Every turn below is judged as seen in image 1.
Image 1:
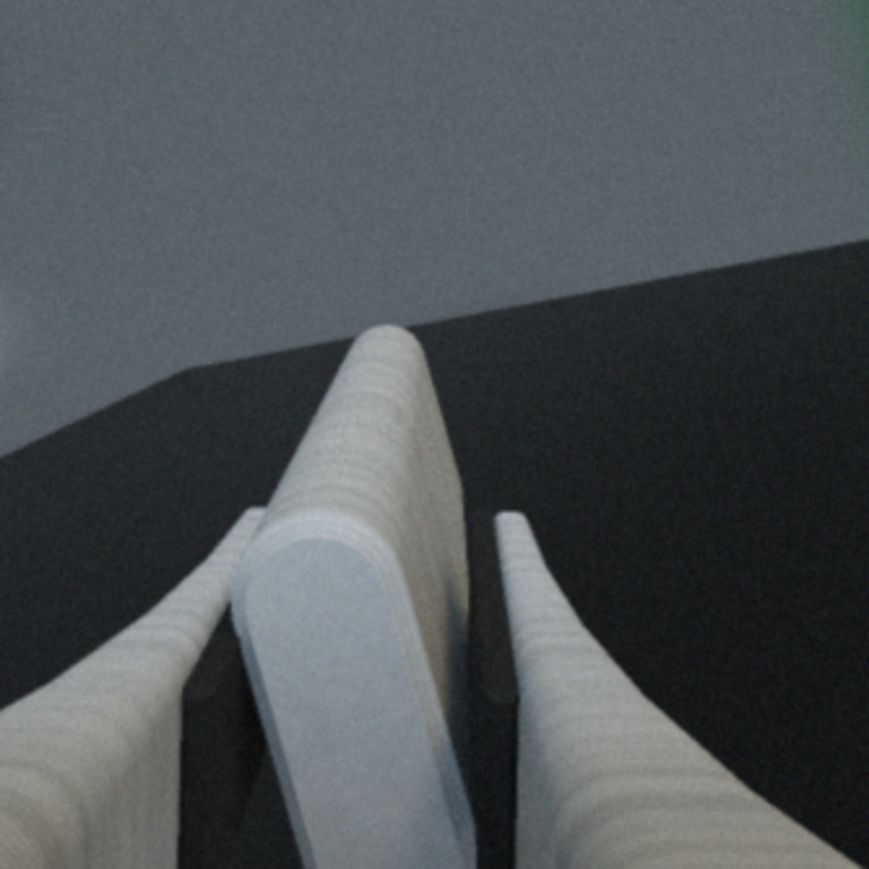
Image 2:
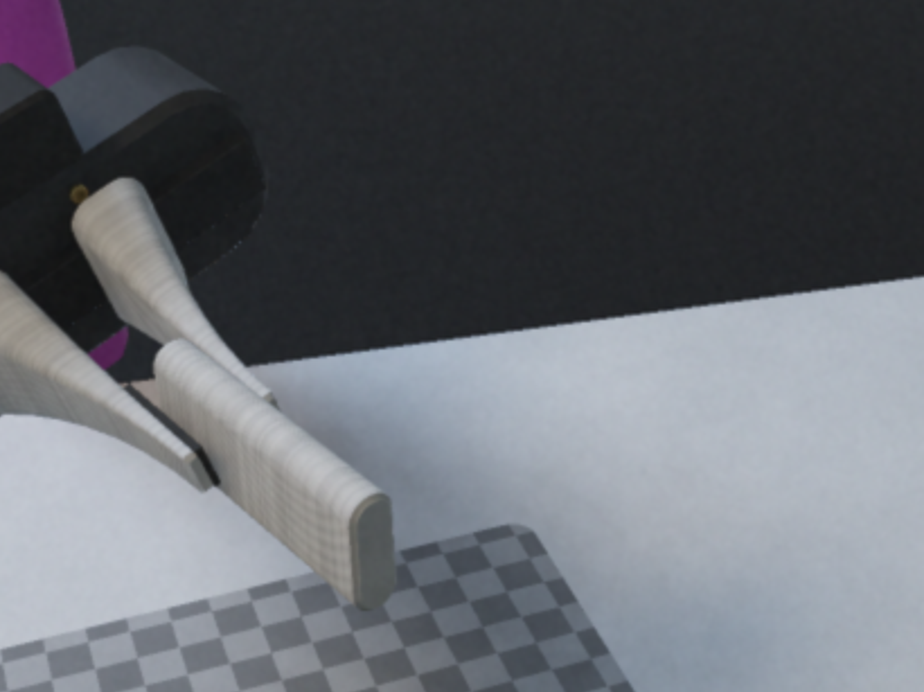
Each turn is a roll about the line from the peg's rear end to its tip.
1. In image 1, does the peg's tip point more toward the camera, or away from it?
away
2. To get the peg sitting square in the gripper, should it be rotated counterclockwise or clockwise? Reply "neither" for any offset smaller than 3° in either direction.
clockwise
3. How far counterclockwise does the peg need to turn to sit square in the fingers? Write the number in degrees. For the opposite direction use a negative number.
-17
